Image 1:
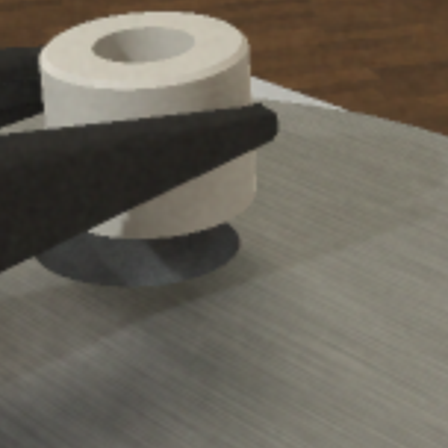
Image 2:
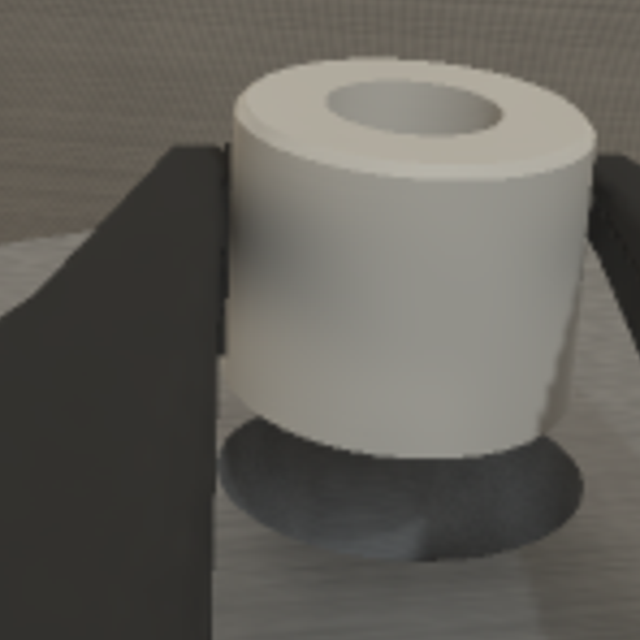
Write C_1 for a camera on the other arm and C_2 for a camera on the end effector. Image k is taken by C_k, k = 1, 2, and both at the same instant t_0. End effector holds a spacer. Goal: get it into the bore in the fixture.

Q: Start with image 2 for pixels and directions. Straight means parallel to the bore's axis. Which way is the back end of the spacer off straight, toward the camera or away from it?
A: Toward the camera, by 3°.
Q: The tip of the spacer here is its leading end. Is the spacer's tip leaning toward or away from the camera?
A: It's leaning away from the camera.
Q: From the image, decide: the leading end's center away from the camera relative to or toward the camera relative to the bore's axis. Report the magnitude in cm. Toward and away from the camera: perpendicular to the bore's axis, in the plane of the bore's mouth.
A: Away, 0.37 cm
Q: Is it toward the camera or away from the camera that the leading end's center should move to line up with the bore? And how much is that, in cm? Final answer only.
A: Toward, 0.37 cm
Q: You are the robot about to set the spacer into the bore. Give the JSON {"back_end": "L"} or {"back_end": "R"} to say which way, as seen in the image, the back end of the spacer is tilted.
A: {"back_end": "R"}
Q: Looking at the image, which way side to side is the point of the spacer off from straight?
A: Left
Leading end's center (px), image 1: (155, 193)
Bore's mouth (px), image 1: (136, 243)
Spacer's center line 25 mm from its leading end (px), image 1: (144, 52)
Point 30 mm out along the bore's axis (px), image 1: (131, 72)
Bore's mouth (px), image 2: (398, 468)
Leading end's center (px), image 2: (395, 369)
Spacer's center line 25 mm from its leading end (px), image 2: (413, 121)
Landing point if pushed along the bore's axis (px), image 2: (392, 450)
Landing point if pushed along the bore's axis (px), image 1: (156, 238)
